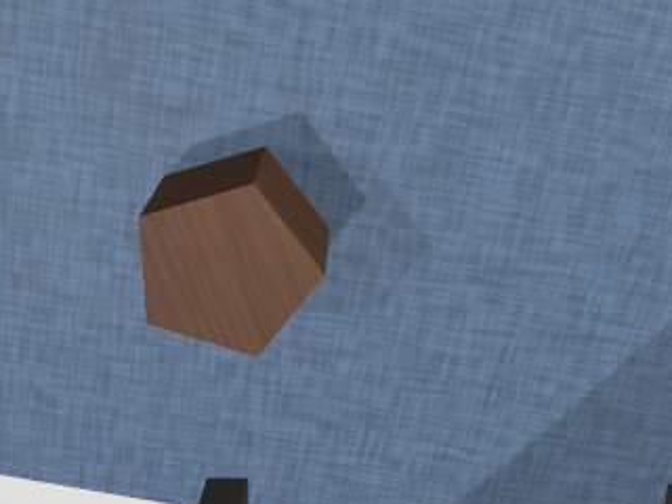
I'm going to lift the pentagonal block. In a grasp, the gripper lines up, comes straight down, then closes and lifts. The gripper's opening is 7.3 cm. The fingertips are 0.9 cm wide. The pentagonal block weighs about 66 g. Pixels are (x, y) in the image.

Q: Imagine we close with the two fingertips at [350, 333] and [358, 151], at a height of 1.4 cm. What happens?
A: The fingers miss it, and close on air.
